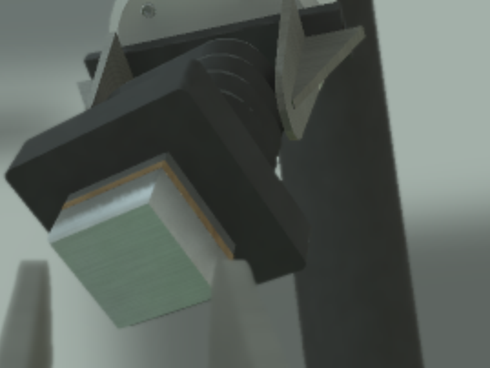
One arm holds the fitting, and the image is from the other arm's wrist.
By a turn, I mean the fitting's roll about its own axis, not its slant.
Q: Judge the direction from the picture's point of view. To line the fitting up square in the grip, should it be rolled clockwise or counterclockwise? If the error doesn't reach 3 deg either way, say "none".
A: clockwise
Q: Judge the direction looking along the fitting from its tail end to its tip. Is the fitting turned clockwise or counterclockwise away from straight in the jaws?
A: clockwise
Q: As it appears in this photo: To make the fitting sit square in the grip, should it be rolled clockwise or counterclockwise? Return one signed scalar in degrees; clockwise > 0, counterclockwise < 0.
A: 15.6
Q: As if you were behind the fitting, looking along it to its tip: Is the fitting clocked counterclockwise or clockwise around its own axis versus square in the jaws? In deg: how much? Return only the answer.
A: clockwise, 15.6 deg
